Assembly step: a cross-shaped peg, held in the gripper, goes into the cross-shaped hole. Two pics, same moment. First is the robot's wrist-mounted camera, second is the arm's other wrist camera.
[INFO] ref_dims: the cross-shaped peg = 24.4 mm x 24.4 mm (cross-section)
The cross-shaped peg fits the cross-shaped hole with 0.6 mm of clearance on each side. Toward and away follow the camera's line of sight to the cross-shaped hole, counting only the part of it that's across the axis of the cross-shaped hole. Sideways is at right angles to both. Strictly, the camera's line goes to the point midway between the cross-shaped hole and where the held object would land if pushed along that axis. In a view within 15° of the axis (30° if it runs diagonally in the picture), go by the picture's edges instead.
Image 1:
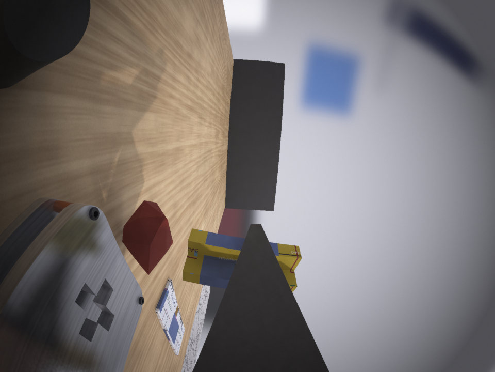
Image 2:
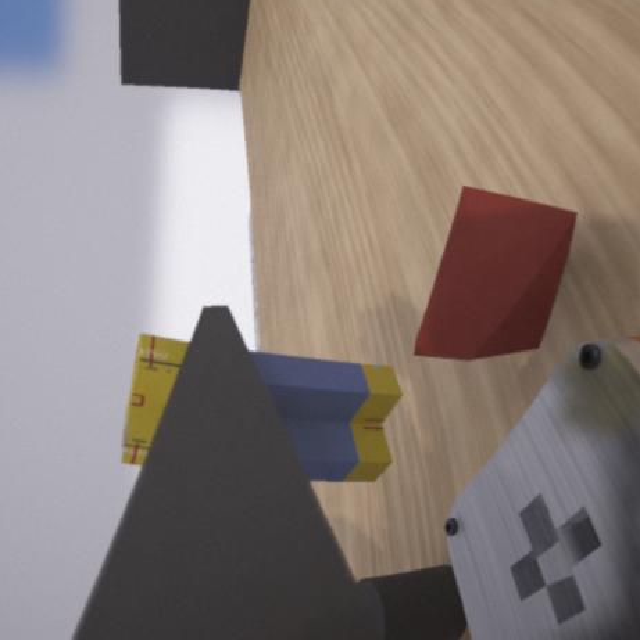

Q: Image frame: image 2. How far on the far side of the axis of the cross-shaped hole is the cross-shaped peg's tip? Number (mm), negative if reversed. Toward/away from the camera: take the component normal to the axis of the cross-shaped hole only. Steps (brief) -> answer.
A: Image 2: leading end at [369, 420], cross-shaped hole at [551, 558]
Image 1: leading end at [189, 253], cross-shaped hole at [97, 310]
Let g be the gap along the axis, d the offset away from image 2's camera, and s the offset downward in image 2
s ≈ -33.4 mm
In image 2 it looks 27.3 mm out along the axis: 0.76 g + 0.64 d + 0.14 s = 27.3
In image 1 it looks 29.6 mm out along the axis: 0.8 g - 0.45 d - 0.39 s = 29.6
Solving: g = 29.3 mm, d = 15.2 mm
Answer: 15.2
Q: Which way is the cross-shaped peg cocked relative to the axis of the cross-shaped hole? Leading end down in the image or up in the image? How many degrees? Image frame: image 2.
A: 4° down
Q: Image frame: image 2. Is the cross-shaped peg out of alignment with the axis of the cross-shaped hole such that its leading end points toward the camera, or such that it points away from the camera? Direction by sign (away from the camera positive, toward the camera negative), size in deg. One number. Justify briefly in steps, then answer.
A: If it were straight, the cross-shaped peg would be seen about 68° from end-on
It's seen about 61° from end-on
Its back end leans 68 - 61 = 7° toward the camera, so its leading end points away from the camera
Answer: 7
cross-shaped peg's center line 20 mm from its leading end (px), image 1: [234, 262]
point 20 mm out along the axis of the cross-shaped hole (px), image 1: [142, 326]
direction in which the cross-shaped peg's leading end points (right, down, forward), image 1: [-0.98, -0.19, -0.10]
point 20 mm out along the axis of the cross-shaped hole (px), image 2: [462, 585]
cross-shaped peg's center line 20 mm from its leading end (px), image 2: [273, 413]
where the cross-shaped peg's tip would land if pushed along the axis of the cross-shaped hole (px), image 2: [489, 409]
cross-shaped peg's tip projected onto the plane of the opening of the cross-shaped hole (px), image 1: [132, 244]
